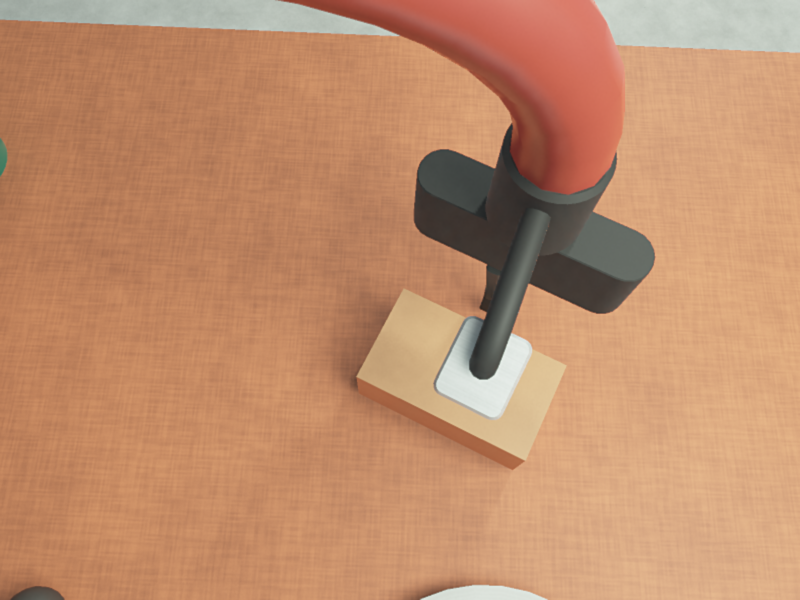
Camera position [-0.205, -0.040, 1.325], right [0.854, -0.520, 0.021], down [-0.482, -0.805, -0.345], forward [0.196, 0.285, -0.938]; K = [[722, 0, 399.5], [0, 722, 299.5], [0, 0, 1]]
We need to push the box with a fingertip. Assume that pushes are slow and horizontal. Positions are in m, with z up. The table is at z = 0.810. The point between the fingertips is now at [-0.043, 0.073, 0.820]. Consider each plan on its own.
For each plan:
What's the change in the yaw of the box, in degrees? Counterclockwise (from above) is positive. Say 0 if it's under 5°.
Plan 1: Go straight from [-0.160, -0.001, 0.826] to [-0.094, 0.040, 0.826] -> 0
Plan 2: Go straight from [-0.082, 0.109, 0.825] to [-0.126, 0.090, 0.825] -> 24
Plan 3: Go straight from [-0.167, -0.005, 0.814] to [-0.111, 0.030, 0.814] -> 0
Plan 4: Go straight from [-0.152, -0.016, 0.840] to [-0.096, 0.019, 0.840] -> 12
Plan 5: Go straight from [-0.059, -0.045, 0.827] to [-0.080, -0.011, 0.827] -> 0
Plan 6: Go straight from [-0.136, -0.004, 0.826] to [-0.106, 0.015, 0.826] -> 7
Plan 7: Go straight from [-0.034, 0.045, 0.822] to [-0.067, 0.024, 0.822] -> -13
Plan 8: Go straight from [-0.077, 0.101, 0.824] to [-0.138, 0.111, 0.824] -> 20
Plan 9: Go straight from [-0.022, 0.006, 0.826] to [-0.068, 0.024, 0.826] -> -14
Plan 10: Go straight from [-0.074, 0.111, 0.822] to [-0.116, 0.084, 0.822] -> 21
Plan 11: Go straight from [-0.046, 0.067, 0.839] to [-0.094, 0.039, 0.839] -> 0
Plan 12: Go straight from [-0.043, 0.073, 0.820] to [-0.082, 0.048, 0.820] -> 0
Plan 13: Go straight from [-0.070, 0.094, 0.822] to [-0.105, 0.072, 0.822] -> 18
